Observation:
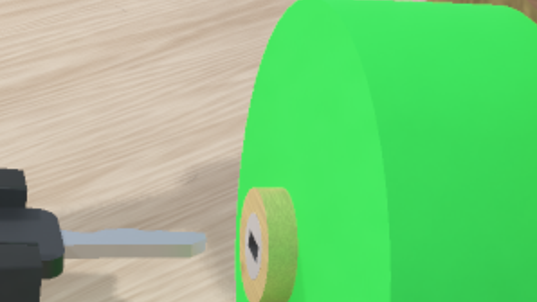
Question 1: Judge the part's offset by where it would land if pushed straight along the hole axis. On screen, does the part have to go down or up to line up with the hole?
Down
